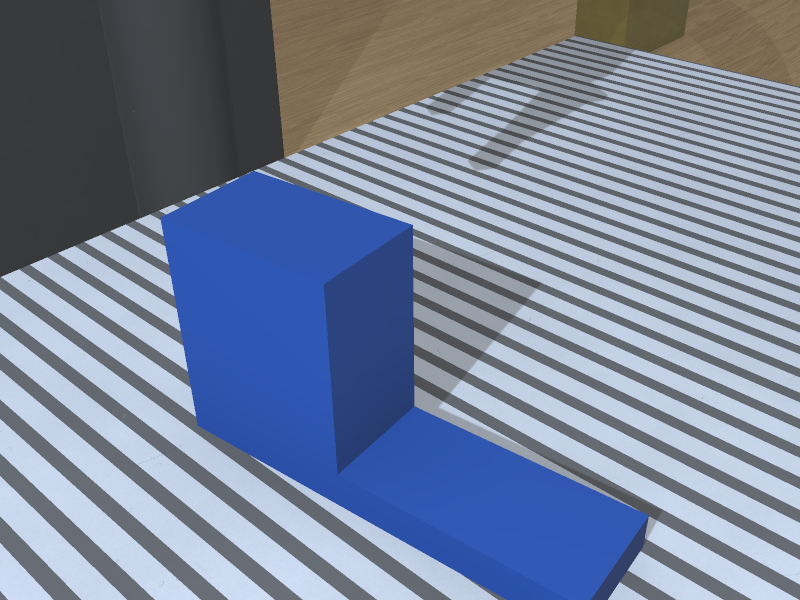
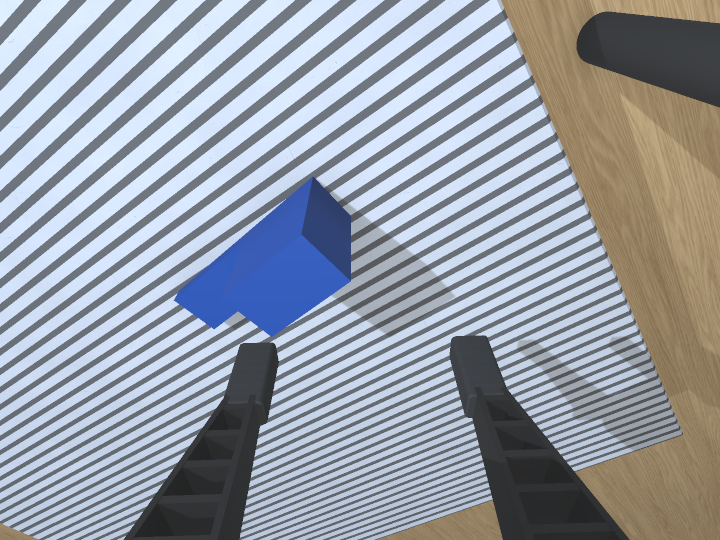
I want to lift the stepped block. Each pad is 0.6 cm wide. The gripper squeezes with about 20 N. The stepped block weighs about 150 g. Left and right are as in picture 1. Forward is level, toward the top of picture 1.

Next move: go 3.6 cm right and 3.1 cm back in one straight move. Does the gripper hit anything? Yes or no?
No
